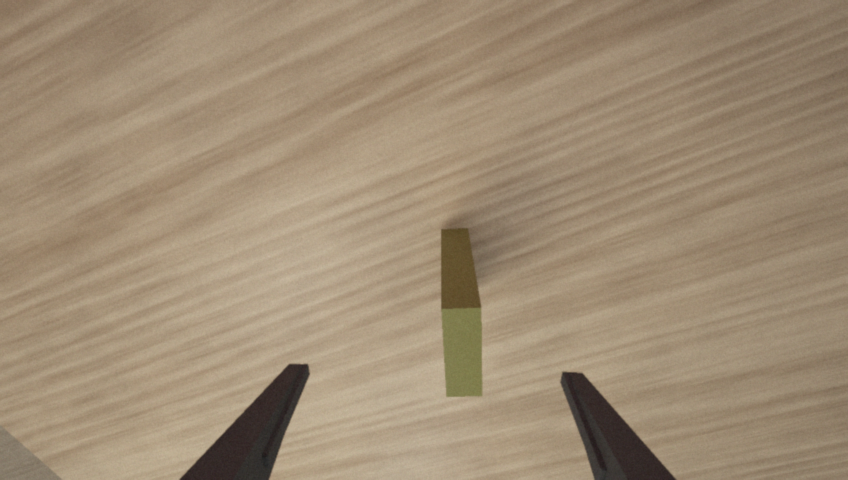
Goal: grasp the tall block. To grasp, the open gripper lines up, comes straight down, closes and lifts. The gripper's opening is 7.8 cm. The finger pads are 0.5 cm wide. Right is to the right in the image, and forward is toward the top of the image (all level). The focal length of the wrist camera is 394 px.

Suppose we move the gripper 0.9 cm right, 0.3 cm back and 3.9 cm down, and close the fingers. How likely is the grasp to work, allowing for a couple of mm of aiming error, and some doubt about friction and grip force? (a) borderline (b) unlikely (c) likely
a
